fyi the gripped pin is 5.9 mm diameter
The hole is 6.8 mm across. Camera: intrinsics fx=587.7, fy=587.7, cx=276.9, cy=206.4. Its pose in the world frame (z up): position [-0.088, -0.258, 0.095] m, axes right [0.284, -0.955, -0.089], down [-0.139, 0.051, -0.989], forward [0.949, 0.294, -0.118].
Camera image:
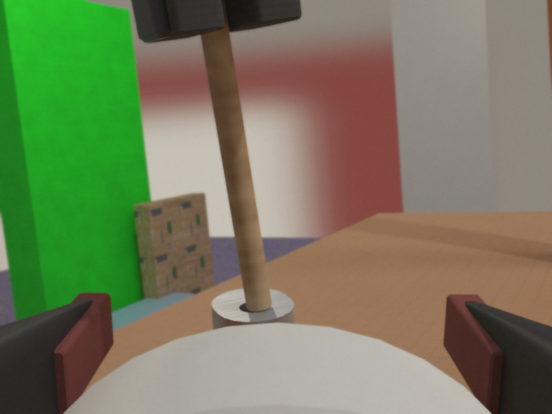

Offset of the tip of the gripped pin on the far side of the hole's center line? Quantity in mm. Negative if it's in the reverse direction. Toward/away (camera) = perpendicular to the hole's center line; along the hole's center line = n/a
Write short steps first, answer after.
Tip at (259, 305), hole at (253, 306)
Gap along the axis ≈ 0.5 mm
Pushed straight in, it lands at (259, 307)
Its miss has a component of 0.9 px nearer to the camera
Scale that way ≈ 1.66 px/mm
Offset = 0.9 / 1.66 = 0.5 mm
Final answer: -0.5
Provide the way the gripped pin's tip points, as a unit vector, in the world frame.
[0.16, -0.01, -0.99]
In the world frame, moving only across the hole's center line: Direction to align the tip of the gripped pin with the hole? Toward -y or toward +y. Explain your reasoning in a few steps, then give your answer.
Move to the right ≈ -1.3 mm, along [0.33, -0.94, -0.04]
Move further from the camera ≈ 0.5 mm, along [0.94, 0.33, 0.11]
y: -1.3 × -0.94 + 0.5 × 0.33 = 1.4 mm
Final answer: +y
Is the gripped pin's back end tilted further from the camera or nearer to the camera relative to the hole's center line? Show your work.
If it were straight, the gripped pin would be seen about 68° from end-on
It's seen about 66° from end-on
Its back end leans 68 - 66 = 2° nearer to the camera, so its tip points further from the camera
Final answer: Nearer
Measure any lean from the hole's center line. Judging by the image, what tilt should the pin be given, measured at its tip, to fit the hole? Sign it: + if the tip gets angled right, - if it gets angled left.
-6°
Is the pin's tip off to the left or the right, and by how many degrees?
The right, 6°
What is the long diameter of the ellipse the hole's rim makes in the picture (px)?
29 px
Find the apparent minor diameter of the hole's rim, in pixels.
11 px
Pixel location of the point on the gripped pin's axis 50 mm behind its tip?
(223, 87)
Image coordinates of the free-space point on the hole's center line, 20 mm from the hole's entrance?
(249, 223)
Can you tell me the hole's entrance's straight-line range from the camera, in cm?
13.8 cm
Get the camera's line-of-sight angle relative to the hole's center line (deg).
68°
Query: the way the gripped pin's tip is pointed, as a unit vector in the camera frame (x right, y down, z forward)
[0.14, 0.95, 0.26]
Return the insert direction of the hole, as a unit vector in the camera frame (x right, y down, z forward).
[0.04, 0.97, 0.22]
